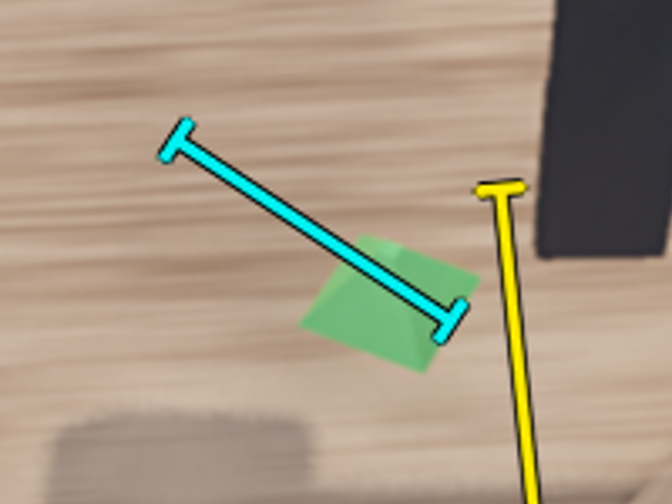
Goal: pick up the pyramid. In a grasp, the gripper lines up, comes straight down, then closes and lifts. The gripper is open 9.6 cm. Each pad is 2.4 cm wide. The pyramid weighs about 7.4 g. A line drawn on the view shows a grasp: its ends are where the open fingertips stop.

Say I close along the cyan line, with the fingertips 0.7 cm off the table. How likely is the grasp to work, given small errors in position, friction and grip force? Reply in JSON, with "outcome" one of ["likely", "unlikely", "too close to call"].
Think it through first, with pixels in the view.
Open fingertips: [176, 140] and [450, 321]
Way in: clear.
The fingers overlap it by 1.1 cm from their tips.
They meet a corner or a slope.
That's too steep for friction to hold.
Answer: {"outcome": "unlikely"}
